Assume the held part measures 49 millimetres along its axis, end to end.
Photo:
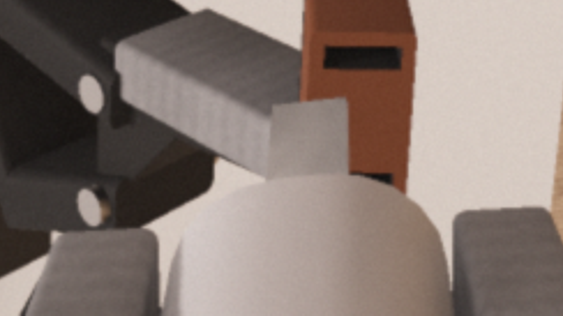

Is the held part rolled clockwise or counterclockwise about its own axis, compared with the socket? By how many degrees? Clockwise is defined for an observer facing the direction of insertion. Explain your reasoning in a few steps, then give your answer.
Across its tip, its midline runs from (282, 175) to (354, 167)
Matched to the socket, that would run from (281, 170) to (354, 172)
So it's rolled about 9° counterclockwise
Answer: Counterclockwise, 9°

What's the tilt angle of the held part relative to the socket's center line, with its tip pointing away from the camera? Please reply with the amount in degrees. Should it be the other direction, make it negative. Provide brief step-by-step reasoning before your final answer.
If it were straight, the held part would be seen about 31° from end-on
It's seen about 34° from end-on
Its rear end leans 34 - 31 = 3° farther from the camera, so its tip points closer to the camera
Answer: -3

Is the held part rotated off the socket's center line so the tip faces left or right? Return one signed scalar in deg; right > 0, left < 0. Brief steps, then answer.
Tip at (318, 171)
10 mm back along its center line: (316, 246)
If it were straight, that would be at (321, 241)
The difference has a component of 5.2 px left
At about 12.79 px/mm, that's 5.2 / 12.79 = 0.4 mm
Its rear end leans asin(0.4 / 10) = 2° that way, so its tip points right
Answer: 2

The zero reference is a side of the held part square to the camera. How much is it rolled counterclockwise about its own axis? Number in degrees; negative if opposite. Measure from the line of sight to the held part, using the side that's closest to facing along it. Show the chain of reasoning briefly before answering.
Across its tip, its midline runs from (282, 175) to (354, 167)
Square to the camera, that would run from (281, 171) to (354, 171)
So it's rolled about 7° counterclockwise
Answer: 7

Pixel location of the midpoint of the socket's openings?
(358, 121)

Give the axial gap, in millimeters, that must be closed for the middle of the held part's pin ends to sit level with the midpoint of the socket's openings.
7.2 mm

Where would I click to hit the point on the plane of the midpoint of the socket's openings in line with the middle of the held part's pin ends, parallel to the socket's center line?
(316, 129)
